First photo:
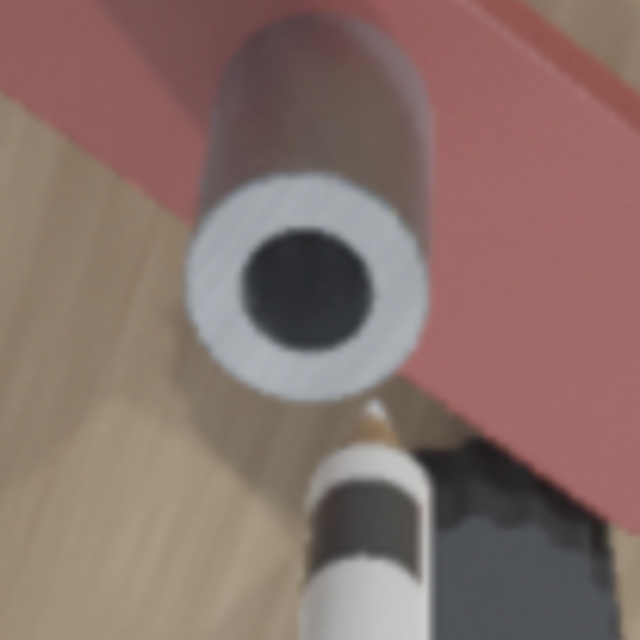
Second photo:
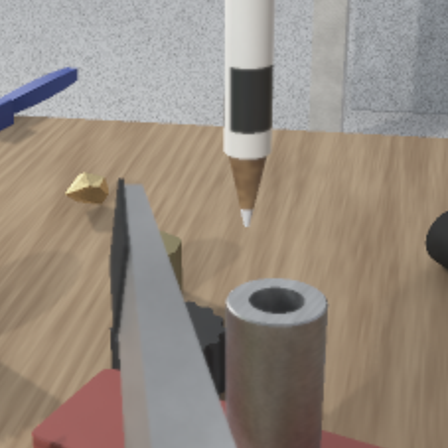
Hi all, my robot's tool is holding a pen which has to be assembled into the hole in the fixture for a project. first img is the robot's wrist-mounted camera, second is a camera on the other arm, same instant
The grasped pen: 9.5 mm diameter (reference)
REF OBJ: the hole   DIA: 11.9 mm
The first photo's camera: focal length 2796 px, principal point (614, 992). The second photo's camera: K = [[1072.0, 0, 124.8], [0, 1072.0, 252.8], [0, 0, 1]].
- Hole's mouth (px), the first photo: (306, 291)
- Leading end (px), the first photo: (373, 406)
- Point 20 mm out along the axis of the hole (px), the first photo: (297, 391)
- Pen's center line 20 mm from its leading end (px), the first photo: (368, 519)
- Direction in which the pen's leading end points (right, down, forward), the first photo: [-0.05, -0.61, 0.79]
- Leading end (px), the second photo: (246, 226)
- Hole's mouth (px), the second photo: (276, 300)
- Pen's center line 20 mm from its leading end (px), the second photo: (248, 134)
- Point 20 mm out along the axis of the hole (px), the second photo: (279, 214)
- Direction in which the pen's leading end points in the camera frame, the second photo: [0.04, 0.90, 0.43]
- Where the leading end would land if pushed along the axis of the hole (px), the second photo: (245, 296)
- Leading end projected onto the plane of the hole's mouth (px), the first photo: (377, 324)
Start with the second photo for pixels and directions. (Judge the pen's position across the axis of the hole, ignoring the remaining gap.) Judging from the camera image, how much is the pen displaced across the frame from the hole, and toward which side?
6.6 mm toward the left
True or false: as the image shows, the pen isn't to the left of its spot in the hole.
False
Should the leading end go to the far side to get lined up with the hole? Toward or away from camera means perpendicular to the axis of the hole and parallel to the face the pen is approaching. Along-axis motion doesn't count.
No
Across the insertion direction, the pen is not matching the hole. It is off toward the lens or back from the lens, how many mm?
Back from the lens, 1.6 mm.
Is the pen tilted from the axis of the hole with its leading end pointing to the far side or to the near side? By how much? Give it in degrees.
0 degrees
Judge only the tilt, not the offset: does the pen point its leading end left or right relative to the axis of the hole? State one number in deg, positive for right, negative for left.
0
